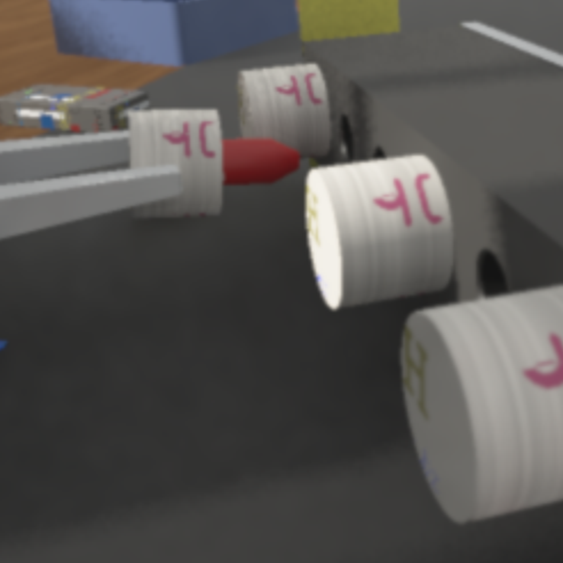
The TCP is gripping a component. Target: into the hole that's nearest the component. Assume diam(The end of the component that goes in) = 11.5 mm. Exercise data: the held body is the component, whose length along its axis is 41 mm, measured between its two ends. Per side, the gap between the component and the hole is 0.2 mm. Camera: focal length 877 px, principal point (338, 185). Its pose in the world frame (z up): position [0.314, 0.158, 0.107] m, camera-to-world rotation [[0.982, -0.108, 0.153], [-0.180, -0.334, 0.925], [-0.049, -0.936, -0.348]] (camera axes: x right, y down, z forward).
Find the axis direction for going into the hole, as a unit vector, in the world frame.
[1.00, 0.08, 0.00]
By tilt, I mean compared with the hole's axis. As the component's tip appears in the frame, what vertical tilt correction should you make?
Tip tilted up
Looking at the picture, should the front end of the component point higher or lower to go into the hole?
higher
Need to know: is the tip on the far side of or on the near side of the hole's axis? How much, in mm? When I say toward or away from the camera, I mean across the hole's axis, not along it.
Unclear from this view: somewhere between 4.0 mm to the near side and 7.0 mm to the far side. I'd look again from closer, or from another side.
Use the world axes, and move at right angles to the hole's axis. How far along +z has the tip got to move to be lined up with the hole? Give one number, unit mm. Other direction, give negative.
4.6
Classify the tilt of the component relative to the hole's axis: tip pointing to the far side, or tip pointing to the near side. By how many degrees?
0 deg
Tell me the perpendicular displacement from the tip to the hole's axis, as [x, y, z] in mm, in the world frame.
[0.1, -1.5, 4.6]
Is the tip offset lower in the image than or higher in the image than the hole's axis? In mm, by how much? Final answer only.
Lower, 3.9 mm
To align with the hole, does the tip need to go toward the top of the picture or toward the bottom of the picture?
Up
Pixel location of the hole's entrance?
(346, 138)
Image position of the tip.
(298, 160)
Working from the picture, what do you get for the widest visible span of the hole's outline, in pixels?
47 px
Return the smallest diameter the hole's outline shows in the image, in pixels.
11 px
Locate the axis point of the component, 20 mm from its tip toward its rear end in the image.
(218, 162)
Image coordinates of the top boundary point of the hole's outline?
(343, 115)
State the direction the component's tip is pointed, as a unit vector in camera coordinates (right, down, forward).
[0.97, -0.03, 0.24]
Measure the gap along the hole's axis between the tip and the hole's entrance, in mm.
12.5 mm
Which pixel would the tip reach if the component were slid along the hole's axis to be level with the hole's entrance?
(345, 154)
